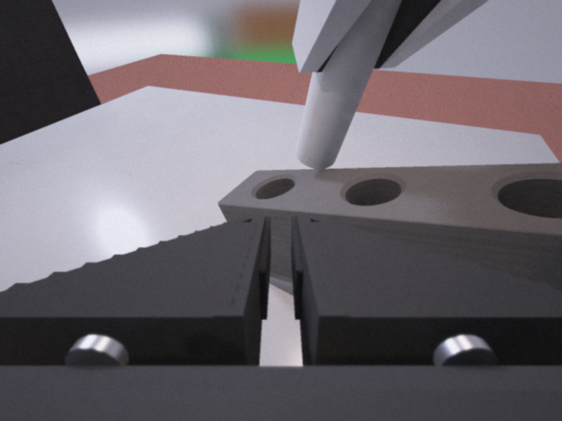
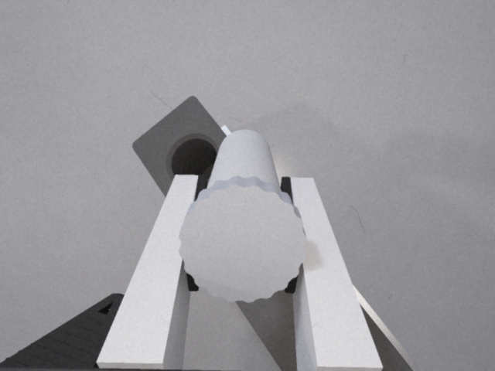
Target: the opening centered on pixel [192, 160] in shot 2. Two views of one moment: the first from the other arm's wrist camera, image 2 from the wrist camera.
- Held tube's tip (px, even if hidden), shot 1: (315, 155)
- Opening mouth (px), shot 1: (274, 186)
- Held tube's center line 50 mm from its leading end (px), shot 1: (348, 49)
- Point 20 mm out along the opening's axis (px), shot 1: (260, 149)
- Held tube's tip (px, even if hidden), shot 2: (244, 155)
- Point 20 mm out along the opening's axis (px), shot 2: (173, 144)
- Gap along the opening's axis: 7.0 mm
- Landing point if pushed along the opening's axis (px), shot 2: (249, 160)
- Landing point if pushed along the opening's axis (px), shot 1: (318, 167)

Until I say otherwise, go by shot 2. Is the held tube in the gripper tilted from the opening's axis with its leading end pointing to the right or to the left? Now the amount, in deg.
Left, 12 deg

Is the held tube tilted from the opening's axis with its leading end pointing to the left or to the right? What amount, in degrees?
Left, 12 deg

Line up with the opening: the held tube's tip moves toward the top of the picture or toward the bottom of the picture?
Up

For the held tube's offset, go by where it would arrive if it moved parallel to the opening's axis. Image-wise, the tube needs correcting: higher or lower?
Higher

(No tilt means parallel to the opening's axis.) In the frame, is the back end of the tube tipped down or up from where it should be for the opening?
down

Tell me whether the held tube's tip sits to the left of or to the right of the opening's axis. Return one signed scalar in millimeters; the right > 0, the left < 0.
24.8

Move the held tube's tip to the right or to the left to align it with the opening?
Left
